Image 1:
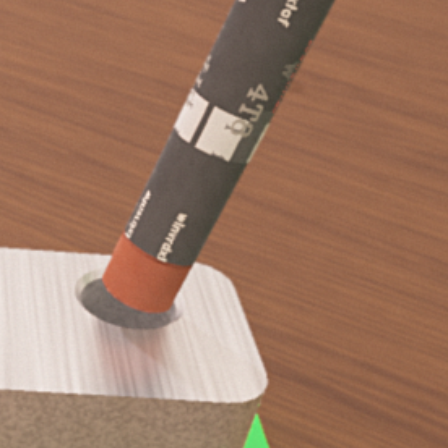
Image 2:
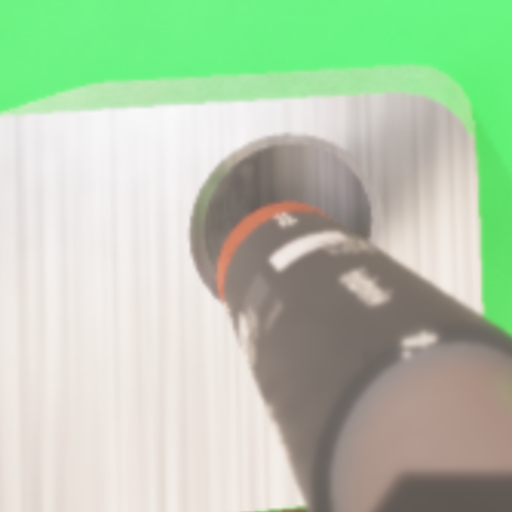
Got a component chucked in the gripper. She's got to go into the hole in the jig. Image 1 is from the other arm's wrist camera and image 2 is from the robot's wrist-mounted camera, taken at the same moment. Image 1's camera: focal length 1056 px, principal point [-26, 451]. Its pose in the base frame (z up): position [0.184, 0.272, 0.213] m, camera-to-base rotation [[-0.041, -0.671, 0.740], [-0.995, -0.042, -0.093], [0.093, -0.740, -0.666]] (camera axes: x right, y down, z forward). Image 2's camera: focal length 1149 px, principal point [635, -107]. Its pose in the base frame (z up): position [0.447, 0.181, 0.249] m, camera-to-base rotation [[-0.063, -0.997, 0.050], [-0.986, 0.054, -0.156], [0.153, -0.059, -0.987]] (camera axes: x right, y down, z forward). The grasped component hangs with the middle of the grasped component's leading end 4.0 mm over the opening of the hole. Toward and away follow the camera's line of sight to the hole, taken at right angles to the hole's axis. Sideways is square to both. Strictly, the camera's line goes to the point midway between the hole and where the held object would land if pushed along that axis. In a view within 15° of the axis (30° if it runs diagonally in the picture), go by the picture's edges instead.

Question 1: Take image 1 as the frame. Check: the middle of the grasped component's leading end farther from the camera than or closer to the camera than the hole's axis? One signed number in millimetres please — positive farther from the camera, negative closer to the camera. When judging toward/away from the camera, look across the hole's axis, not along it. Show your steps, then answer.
Image 1: leading end at [135, 294], hole at [129, 296]
Image 2: leading end at [283, 267], hole at [287, 228]
Let g be the gap along the axis, d the offset away from image 1's camera, and s the offset to the right in image 1
s ≈ 1.1 mm
In image 1 it looks 0.9 mm out along the axis: 0.85 g + 0.53 d = 0.9
In image 2 it looks 4.8 mm out along the axis: 0.25 g - 0.91 d - 0.33 s = 4.8
Solving: g = 3.9 mm, d = -4.6 mm
Final answer: -4.6

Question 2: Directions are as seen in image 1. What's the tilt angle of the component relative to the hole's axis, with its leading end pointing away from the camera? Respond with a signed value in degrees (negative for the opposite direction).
-9

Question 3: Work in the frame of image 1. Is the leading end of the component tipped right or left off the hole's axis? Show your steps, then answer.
Leading end at [135, 294]
50 mm back along its center line: [231, 105]
If it were straight, that would be at [179, 101]
The difference has a component of 51.6 px right
At about 4.6 px/mm, that's 51.6 / 4.6 = 11.2 mm
Its tail end leans asin(11.2 / 50) = 13° that way, so its leading end points left
Final answer: Left
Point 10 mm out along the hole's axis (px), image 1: [137, 263]
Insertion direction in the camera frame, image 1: [-0.09, 0.74, 0.67]
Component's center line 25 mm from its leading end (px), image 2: [306, 294]
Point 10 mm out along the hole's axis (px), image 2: [276, 244]
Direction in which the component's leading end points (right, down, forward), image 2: [-0.39, 0.15, 0.91]
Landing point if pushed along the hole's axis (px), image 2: [287, 260]
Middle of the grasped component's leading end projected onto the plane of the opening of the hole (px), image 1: [132, 307]
